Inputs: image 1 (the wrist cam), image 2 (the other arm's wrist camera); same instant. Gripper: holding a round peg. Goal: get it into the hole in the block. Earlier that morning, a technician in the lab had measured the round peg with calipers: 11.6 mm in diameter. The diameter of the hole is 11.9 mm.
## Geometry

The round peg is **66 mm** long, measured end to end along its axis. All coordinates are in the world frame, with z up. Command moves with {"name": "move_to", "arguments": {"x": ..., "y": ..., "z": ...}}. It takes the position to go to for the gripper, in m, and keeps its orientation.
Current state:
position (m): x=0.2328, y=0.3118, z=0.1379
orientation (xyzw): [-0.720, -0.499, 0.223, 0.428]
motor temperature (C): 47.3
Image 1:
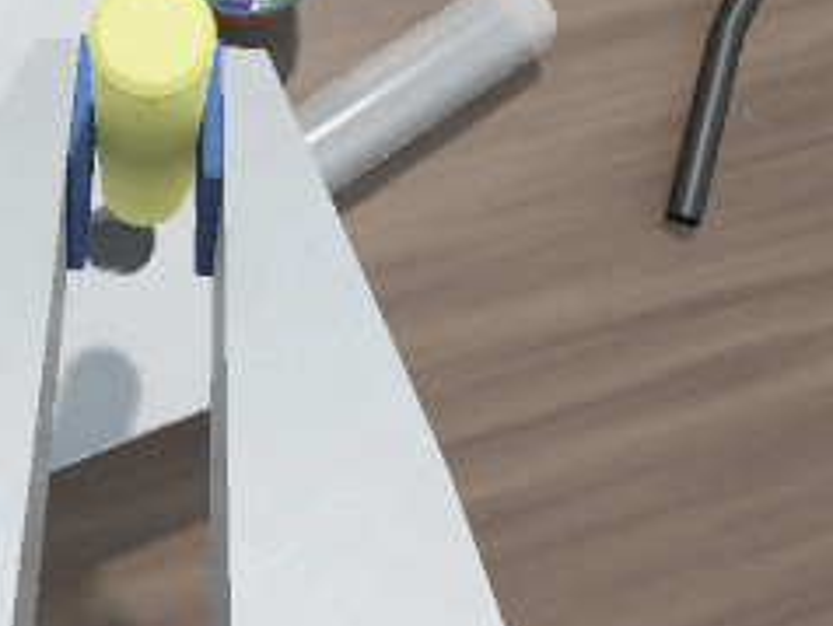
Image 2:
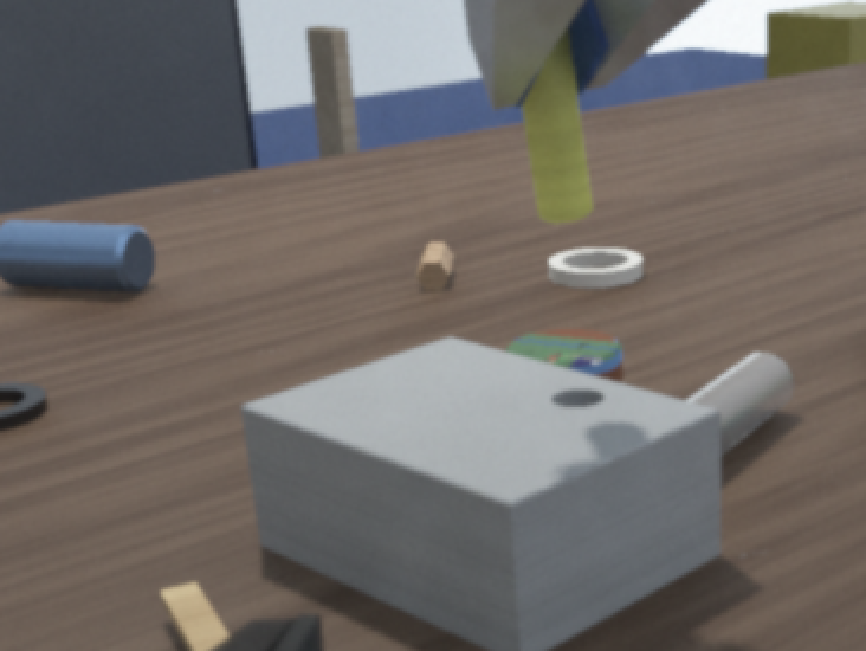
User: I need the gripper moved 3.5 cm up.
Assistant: {"name": "move_to", "arguments": {"x": 0.2328, "y": 0.3118, "z": 0.1729}}
